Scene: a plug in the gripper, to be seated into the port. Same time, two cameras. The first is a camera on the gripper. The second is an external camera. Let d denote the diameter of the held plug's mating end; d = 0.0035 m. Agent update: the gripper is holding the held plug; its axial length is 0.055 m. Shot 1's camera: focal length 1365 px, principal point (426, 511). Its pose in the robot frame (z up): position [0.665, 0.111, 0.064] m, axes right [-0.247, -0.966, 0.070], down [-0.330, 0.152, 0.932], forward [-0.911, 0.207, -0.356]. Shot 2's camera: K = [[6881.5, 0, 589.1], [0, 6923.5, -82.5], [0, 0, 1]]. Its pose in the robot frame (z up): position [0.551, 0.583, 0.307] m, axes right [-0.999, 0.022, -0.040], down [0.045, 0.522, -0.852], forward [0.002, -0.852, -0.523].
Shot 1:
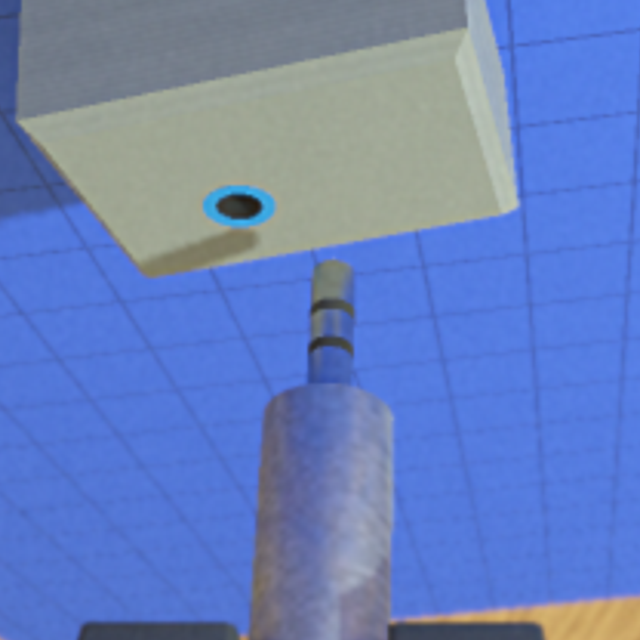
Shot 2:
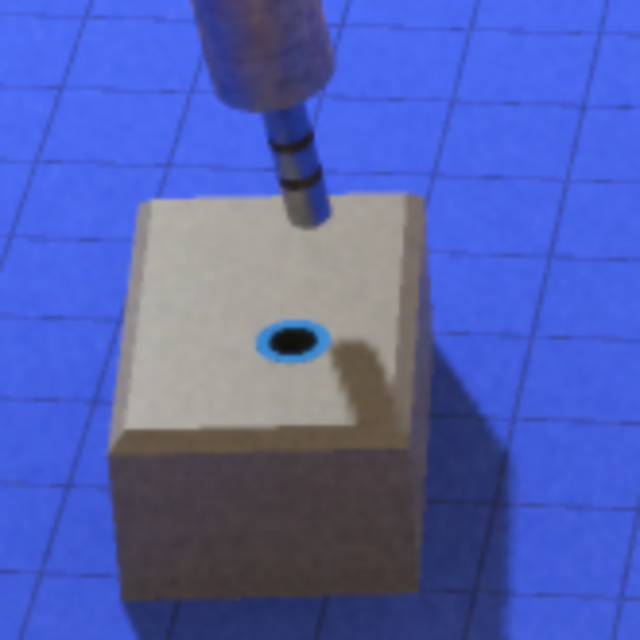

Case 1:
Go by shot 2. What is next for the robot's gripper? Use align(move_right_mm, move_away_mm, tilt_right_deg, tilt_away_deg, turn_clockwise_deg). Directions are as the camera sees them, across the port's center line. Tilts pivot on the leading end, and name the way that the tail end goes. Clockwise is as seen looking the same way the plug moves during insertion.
align(-2.1, -7.1, 8, 2, 0)
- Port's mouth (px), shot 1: (239, 206)
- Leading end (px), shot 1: (334, 268)
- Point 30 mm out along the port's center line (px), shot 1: (248, 558)
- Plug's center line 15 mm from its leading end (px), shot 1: (327, 430)
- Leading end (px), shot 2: (311, 220)
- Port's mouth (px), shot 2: (293, 341)
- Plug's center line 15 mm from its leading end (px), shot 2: (271, 64)
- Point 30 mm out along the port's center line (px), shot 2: (268, 12)
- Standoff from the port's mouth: 6 mm
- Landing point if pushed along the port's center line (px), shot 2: (316, 287)
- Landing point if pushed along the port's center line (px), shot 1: (330, 200)
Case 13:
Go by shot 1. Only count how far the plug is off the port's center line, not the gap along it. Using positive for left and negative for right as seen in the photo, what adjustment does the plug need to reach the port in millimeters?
+7 mm
